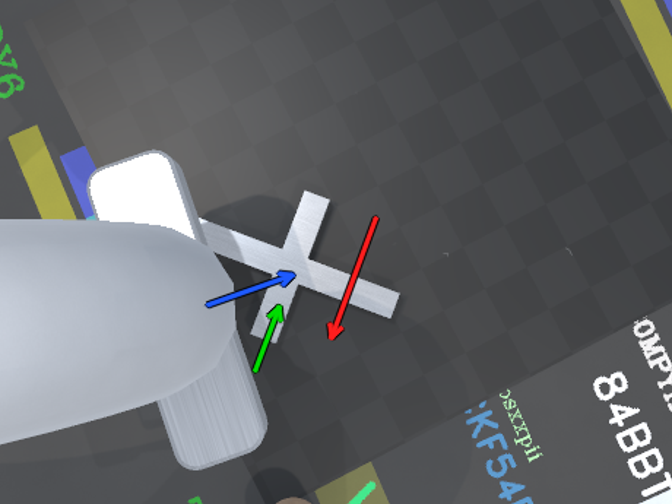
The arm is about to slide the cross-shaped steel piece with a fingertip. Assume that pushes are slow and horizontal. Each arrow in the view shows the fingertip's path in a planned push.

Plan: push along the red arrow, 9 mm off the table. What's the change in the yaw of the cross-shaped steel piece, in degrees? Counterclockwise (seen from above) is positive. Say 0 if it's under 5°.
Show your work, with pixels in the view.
The push goes from (375, 218) to (331, 337).
In the view, it goes mostly down.
The center of mass is at (290, 266).
The push's line passes right of the center of mass.
Pushing down, right of the center of mass, turns it clockwise.
Answer: -39
